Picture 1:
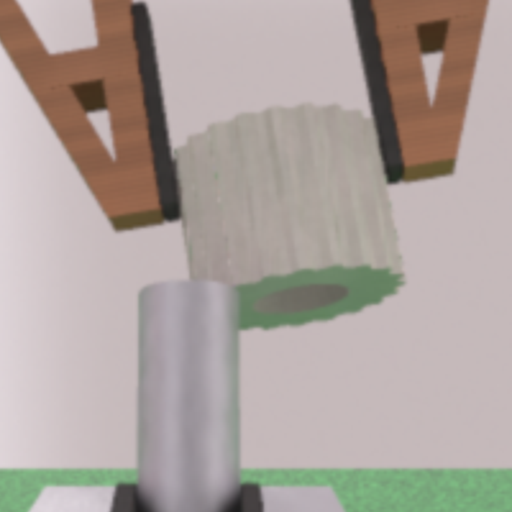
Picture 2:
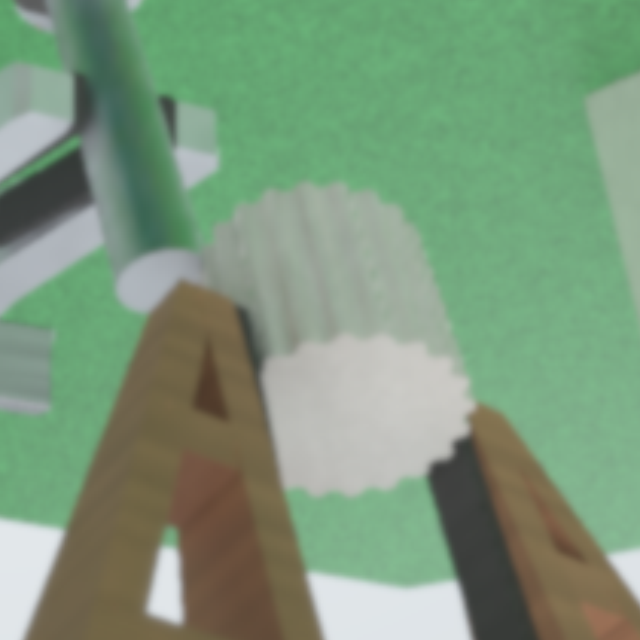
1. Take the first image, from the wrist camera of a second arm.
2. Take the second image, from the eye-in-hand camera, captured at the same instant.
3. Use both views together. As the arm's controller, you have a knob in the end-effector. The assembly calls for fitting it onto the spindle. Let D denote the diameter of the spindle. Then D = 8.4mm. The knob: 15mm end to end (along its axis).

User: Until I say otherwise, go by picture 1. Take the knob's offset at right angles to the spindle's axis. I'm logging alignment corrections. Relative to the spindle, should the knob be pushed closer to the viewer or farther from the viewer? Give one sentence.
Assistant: It should be pushed closer to the viewer.
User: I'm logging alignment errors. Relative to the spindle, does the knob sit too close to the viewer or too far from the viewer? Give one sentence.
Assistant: It sits too far from the viewer.
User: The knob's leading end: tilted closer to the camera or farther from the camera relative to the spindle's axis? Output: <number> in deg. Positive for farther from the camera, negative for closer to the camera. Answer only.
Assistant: 0
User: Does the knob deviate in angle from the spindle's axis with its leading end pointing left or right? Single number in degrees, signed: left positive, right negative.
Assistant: -9
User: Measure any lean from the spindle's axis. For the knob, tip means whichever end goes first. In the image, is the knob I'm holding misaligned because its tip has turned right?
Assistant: Yes
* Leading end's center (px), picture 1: (301, 299)
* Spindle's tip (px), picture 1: (189, 293)
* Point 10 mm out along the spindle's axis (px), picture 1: (189, 181)
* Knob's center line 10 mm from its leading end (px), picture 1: (282, 194)
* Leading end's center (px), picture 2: (309, 262)
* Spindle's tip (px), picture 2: (164, 282)
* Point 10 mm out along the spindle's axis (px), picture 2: (193, 388)
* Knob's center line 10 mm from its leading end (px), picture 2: (335, 364)
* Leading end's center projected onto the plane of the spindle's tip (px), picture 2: (303, 247)
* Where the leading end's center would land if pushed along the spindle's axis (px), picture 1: (301, 316)
